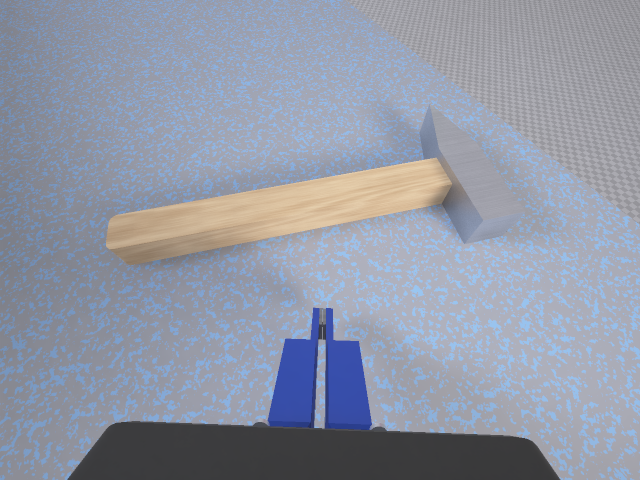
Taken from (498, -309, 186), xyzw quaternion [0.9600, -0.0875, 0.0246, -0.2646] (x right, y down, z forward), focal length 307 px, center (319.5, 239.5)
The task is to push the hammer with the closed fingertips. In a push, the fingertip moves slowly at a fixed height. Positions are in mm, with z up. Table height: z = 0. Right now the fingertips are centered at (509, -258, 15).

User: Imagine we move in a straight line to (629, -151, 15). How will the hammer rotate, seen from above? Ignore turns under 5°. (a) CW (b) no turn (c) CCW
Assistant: a
